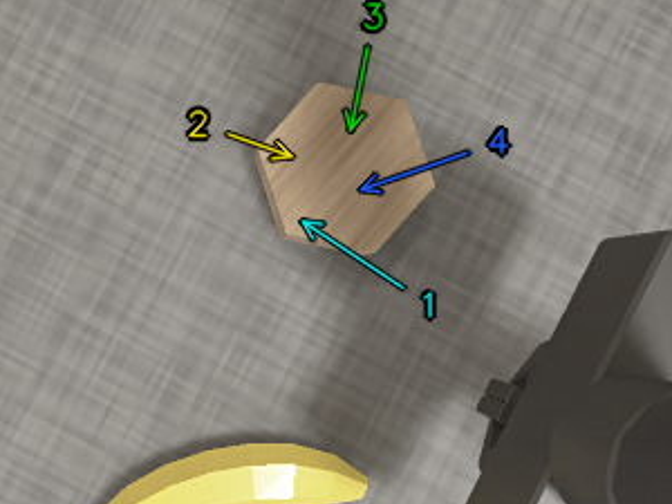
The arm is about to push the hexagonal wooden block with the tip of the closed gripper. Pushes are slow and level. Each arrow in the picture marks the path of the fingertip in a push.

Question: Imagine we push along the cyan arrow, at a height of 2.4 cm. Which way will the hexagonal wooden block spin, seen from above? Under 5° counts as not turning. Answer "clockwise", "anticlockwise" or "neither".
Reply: clockwise
